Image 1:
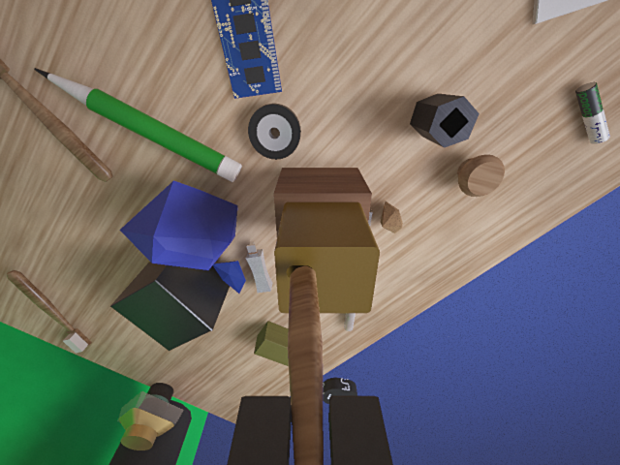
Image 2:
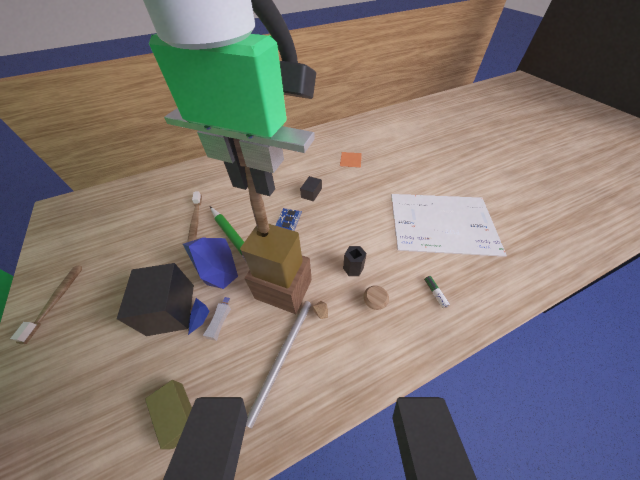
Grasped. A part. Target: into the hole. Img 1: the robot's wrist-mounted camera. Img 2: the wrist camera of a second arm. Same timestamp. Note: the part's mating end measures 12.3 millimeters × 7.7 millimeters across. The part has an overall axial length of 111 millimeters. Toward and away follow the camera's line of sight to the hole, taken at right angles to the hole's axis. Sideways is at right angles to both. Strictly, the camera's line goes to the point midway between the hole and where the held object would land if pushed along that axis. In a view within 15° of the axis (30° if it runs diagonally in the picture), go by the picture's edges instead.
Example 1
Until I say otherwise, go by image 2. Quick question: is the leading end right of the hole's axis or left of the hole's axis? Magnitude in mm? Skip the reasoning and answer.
Right, 2.3 mm

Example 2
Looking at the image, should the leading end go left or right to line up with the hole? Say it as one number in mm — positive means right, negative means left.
-2.3

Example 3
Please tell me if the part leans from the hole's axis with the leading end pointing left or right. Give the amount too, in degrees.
Left, 2°

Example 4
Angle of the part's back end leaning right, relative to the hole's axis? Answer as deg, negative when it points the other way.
2

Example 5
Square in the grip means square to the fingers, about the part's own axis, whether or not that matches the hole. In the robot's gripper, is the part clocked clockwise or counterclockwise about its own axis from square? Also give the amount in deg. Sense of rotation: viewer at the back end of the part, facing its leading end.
Counterclockwise, 19°

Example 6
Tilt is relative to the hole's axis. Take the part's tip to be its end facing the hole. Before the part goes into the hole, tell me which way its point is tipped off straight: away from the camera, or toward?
Away

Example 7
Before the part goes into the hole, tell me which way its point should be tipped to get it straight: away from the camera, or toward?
Toward

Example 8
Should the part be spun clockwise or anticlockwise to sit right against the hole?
clockwise

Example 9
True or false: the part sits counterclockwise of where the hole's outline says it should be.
True.
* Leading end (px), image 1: (302, 270)
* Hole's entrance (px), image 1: (300, 272)
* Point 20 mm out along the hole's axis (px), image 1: (298, 301)
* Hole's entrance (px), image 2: (262, 233)
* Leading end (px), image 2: (264, 231)
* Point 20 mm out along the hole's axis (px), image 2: (258, 220)
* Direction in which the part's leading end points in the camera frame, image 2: [-0.02, 0.60, 0.80]
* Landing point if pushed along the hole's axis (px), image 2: (264, 232)
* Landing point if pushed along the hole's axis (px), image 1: (302, 269)

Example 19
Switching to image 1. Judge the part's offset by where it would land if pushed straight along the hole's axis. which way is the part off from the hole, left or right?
right

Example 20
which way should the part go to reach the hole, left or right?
left
